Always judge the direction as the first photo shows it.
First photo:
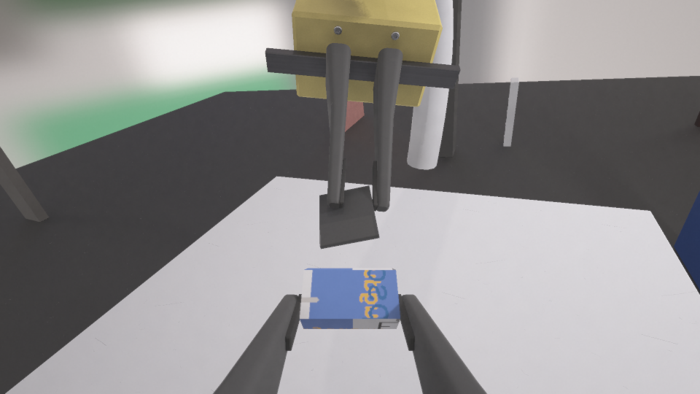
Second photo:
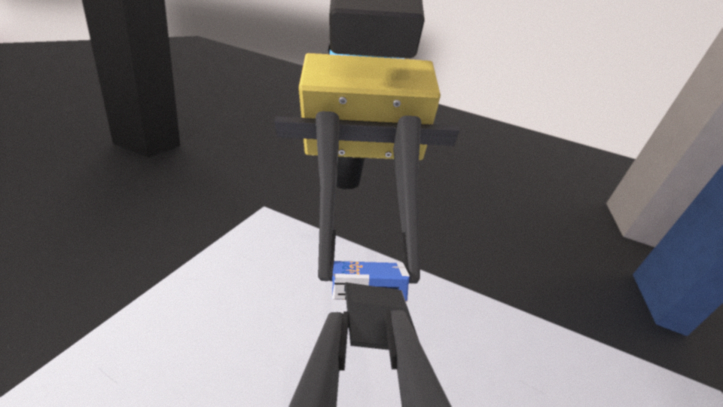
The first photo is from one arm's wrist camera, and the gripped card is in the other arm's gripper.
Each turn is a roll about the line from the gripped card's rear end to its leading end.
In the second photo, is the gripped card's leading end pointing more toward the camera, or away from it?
away
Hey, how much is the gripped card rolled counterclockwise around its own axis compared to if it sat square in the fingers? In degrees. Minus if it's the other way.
16
